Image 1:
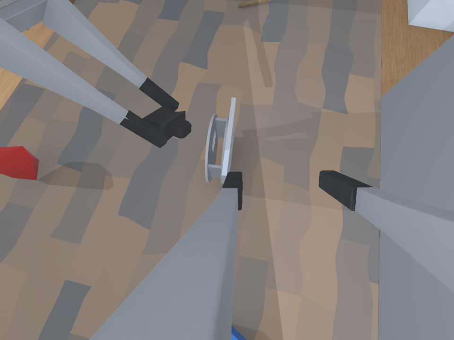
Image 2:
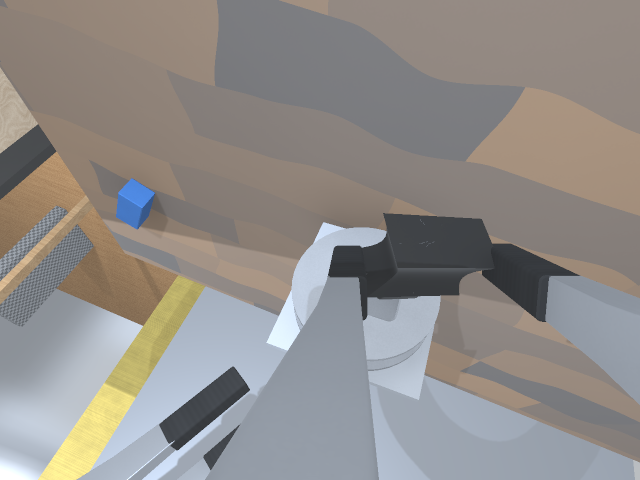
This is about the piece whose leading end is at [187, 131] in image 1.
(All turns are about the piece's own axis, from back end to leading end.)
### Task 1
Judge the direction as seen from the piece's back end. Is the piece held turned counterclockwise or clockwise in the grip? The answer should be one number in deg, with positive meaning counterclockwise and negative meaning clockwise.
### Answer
+10.4
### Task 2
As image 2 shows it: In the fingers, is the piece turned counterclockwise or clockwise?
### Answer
Counterclockwise
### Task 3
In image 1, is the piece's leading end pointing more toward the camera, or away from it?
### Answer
Toward
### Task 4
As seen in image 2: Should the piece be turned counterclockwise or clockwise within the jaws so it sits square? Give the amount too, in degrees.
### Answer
Clockwise, 10.4 degrees
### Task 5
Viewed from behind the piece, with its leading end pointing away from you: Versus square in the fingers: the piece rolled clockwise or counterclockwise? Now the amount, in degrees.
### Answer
Counterclockwise, 10.4 degrees
